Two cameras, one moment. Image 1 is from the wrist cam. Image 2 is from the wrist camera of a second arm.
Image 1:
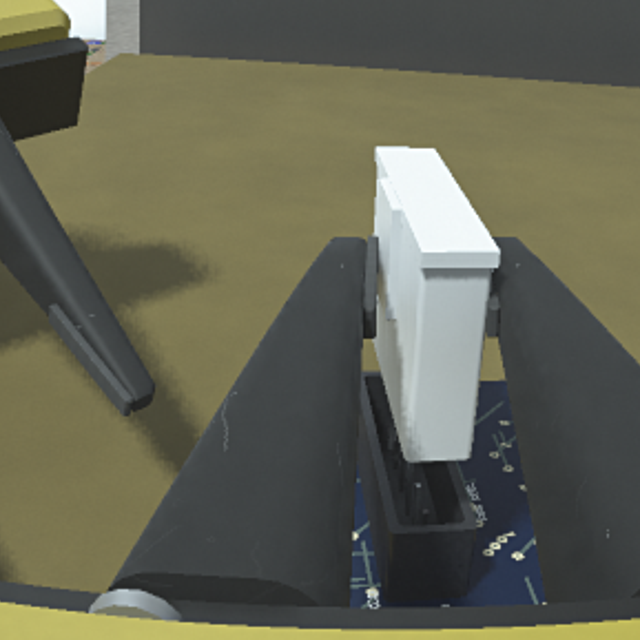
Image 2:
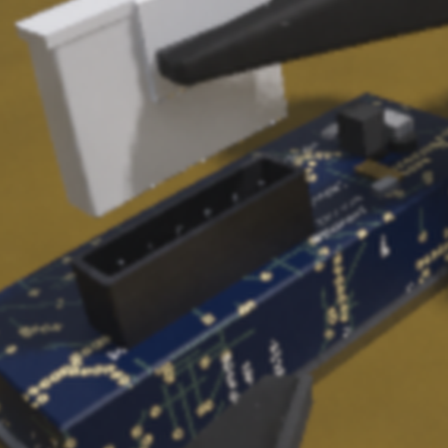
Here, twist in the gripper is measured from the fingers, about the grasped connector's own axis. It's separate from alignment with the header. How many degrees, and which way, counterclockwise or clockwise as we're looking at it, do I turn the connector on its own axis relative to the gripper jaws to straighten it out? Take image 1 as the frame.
8 degrees clockwise
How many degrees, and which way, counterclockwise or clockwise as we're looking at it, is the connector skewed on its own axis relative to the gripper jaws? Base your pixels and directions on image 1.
8 degrees counterclockwise
